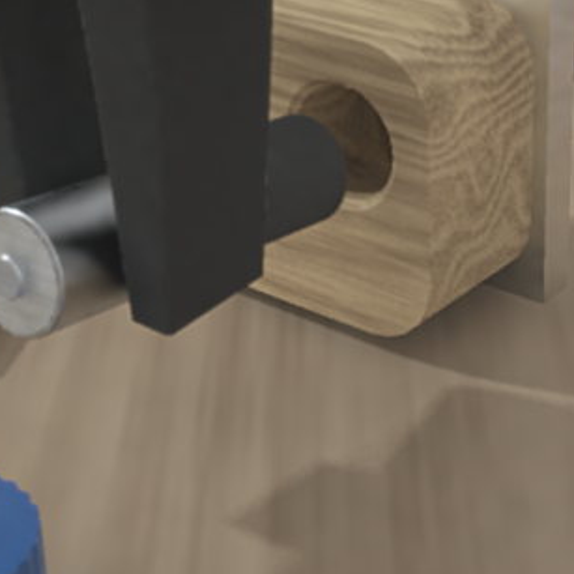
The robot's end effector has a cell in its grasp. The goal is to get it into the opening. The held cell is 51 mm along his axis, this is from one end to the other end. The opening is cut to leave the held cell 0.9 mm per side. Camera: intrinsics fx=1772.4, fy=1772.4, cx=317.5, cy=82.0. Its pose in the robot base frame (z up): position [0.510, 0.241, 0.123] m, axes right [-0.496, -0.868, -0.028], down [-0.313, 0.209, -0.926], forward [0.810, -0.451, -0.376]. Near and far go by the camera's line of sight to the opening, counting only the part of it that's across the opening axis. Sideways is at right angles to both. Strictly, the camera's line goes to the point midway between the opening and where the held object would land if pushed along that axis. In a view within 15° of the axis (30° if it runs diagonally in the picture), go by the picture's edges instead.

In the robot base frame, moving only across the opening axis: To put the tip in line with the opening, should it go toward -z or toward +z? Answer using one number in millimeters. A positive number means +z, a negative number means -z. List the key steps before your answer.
Move toward the bottom of the picture ≈ -0.4 mm, along [-0.54, -0.21, -0.82]
Move away from the viewer ≈ 0.7 mm, along [0.76, 0.29, -0.58]
z: -0.4 × -0.82 + 0.7 × -0.58 = -0.1 mm
=> -0.1

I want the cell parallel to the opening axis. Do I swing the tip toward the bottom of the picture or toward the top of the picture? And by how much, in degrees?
Up, 5°

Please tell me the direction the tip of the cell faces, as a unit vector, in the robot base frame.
[0.38, -0.91, -0.13]

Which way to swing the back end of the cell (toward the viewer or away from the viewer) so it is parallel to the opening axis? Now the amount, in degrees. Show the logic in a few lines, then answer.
Tip at (303, 168)
50 mm back along its center line: (13, 275)
If it were straight, that would be at (5, 327)
The difference has a component of 27.6 px toward the viewer
At about 5.29 px/mm, that's 27.6 / 5.29 = 5.2 mm
Its back end leans asin(5.2 / 50) = 6° that way, so its tip points away from the viewer
=> Away, 6°

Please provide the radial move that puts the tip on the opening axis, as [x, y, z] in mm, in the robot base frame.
[0.8, 0.3, 0.0]

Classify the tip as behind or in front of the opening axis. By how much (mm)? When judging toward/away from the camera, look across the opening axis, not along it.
In front, 0.7 mm

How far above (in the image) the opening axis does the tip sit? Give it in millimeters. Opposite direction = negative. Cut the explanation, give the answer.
-0.4

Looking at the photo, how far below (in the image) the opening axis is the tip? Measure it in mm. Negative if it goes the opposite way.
0.4

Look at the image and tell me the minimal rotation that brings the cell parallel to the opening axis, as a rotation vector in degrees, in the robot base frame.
[-7, -3, -2]

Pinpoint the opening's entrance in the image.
(339, 145)

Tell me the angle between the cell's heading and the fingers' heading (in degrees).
79°

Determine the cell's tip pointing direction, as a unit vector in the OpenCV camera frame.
[0.61, -0.19, 0.77]

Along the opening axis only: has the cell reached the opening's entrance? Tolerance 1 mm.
No

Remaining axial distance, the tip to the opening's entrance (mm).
8.2 mm

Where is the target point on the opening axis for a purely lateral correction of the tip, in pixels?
(299, 166)

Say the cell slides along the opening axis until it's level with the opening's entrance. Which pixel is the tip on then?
(344, 146)
